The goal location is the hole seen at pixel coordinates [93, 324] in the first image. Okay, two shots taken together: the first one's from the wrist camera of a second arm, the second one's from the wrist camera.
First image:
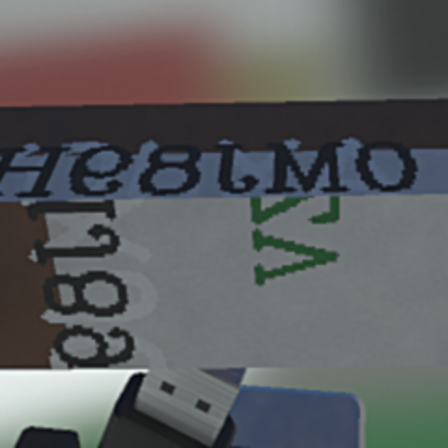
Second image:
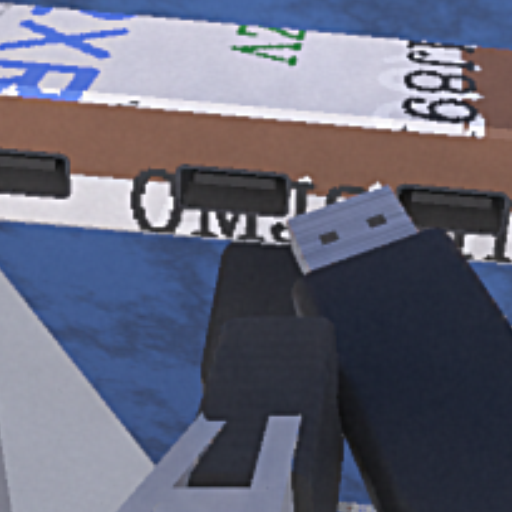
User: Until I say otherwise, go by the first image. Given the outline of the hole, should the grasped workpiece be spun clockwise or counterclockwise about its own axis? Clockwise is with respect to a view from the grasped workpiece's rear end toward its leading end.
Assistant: clockwise
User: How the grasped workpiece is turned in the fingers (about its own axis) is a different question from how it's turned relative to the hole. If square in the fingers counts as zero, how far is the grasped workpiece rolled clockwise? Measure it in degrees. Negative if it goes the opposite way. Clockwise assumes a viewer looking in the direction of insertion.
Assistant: -7
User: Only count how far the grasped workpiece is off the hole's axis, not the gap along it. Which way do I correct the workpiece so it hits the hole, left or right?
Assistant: left
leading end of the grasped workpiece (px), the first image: (204, 355)
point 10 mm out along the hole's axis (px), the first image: (103, 382)
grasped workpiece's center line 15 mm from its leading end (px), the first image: (171, 429)
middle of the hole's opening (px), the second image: (450, 210)
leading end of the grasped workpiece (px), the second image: (340, 217)
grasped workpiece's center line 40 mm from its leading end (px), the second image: (487, 489)
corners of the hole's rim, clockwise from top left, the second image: (400, 187), (505, 196), (500, 232), (396, 224)
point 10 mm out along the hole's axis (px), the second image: (451, 257)
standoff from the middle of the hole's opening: 10 mm
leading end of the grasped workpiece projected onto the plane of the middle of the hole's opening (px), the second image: (348, 173)
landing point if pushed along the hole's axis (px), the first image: (198, 299)
